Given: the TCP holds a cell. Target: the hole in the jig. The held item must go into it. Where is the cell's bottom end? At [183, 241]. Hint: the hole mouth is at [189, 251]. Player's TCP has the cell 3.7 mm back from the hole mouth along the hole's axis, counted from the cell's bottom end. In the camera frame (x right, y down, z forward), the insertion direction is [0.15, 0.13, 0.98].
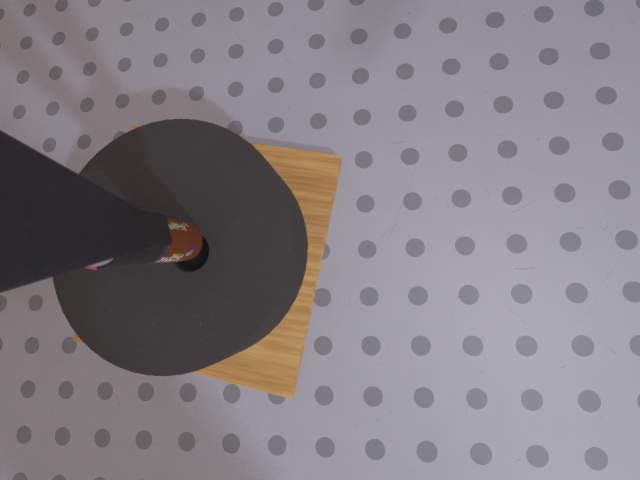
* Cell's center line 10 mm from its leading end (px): [174, 240]
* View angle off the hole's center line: 29 degrees
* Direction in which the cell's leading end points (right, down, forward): [0.03, 0.02, 1.00]
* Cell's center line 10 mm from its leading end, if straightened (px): [172, 238]
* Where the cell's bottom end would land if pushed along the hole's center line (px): [187, 242]
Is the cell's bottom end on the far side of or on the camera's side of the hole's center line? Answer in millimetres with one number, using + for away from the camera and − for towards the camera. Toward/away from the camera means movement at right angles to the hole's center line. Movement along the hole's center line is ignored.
+2.3
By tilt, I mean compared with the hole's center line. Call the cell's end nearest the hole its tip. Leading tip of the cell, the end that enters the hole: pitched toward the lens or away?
Away
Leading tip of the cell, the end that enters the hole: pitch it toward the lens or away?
Toward the lens
